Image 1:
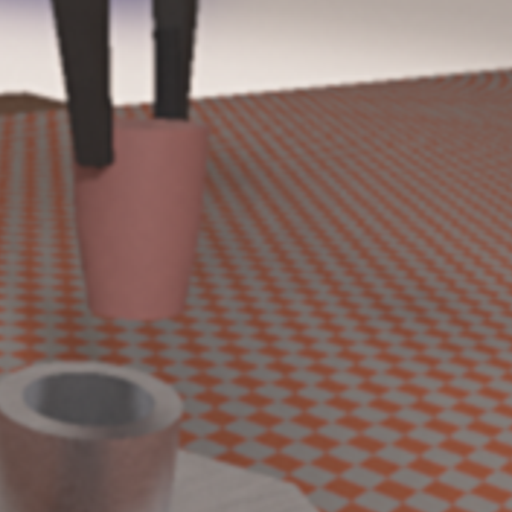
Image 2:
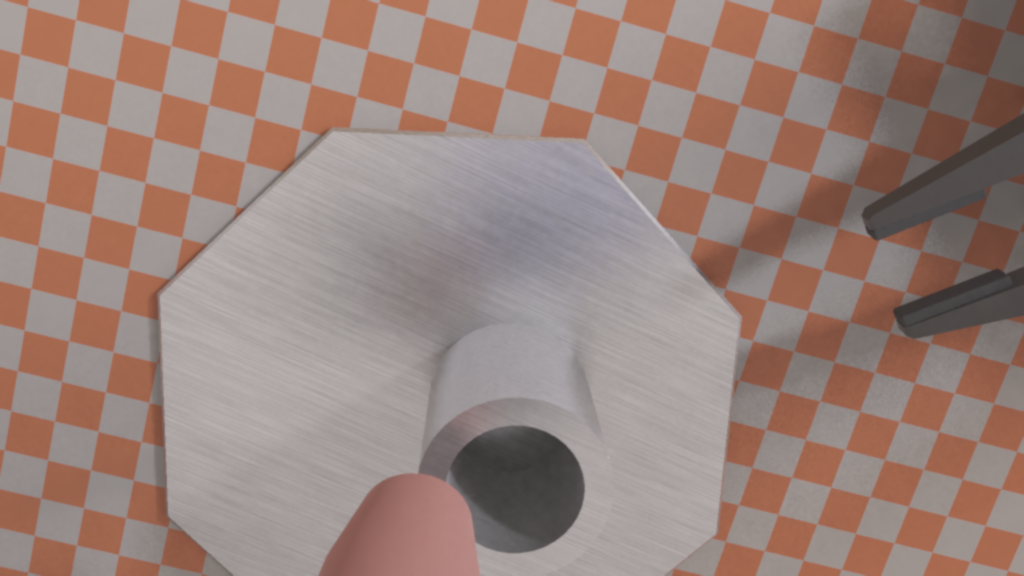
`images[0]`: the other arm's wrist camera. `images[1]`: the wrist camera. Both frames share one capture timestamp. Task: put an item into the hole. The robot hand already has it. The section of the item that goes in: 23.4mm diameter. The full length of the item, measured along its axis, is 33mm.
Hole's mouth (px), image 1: (89, 397)
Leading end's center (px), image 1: (136, 307)
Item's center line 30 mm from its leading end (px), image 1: (139, 143)
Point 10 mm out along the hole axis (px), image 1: (92, 346)
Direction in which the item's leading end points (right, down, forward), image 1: [-0.04, 0.95, 0.32]
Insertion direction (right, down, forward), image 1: [-0.11, 0.91, 0.41]
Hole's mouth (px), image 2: (515, 490)
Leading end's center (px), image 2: (415, 523)
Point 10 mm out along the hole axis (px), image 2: (517, 517)
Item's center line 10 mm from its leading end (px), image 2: (407, 560)
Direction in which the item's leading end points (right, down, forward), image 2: [0.04, -0.35, 0.94]
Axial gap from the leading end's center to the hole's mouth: 12.7 mm
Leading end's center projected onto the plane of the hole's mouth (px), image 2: (420, 487)
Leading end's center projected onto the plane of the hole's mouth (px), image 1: (130, 370)
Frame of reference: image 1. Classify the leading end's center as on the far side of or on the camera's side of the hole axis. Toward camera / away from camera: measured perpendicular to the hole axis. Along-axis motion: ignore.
Far side
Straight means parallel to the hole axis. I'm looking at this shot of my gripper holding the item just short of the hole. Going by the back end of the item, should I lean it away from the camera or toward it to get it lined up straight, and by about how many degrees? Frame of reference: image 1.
Toward the camera, 6°
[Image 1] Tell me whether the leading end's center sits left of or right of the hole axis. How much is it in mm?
Right, 7.3 mm
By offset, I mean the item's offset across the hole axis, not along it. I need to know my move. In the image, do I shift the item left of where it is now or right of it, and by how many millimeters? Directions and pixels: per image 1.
Left of it, 7.3 mm
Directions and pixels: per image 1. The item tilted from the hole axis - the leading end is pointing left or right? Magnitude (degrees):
Right, 4°
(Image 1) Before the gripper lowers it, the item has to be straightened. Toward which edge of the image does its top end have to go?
Right
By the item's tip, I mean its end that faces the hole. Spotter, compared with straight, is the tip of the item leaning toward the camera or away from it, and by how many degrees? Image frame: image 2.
Toward the camera, 6°
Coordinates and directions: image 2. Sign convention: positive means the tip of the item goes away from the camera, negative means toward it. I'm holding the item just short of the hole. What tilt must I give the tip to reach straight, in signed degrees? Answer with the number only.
6
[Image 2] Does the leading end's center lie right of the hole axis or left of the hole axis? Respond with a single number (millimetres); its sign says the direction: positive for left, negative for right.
16.2
